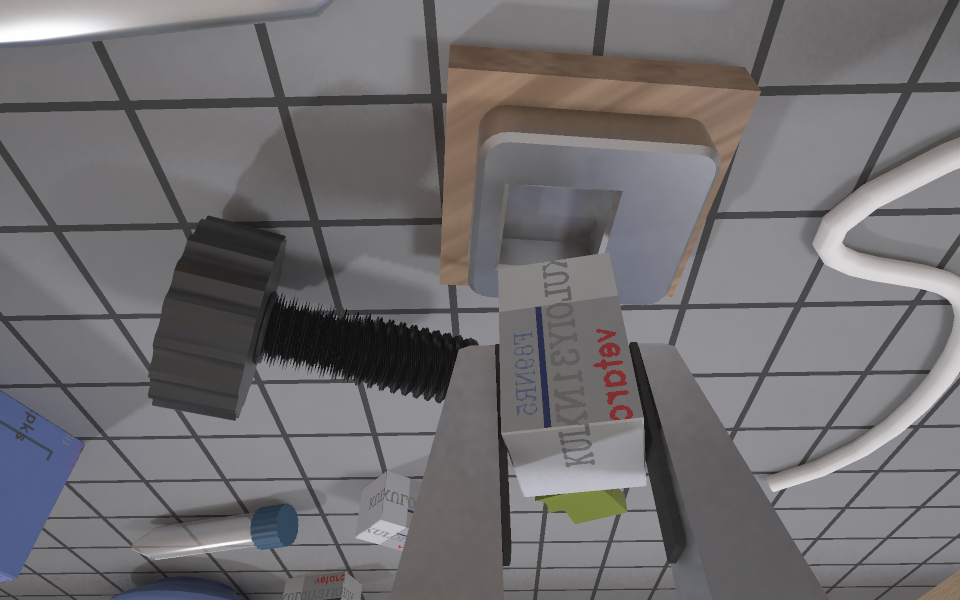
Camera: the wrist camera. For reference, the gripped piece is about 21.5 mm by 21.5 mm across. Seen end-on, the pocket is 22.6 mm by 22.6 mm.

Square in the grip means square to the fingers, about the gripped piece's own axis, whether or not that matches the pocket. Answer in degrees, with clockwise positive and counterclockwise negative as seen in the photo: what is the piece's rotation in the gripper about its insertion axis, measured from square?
-11°

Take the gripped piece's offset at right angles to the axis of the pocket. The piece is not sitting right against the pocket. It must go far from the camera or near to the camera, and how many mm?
Near to the camera, by 3 mm.

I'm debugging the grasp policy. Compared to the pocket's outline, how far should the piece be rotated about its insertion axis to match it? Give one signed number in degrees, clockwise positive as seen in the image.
17°

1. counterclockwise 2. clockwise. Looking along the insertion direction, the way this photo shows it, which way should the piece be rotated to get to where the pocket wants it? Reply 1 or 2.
2

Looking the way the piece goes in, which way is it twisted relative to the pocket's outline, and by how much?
Counterclockwise, 17°

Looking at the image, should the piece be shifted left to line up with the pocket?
No
